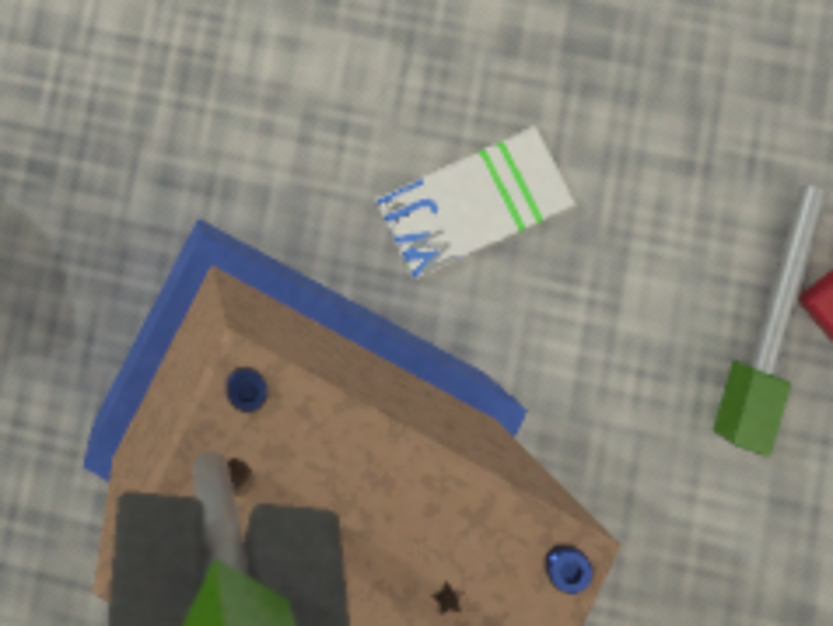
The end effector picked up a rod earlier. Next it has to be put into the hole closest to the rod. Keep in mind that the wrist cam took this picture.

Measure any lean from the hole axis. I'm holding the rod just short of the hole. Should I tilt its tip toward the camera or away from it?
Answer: Toward the camera.
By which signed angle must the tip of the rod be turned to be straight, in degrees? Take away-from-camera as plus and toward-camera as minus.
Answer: -4°
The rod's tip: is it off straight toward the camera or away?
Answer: Away, by 4°.
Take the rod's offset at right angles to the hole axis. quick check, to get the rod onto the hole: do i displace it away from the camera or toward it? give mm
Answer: away from the camera, 3.2 mm
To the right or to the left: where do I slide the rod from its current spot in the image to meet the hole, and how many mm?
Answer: To the right, 2.9 mm
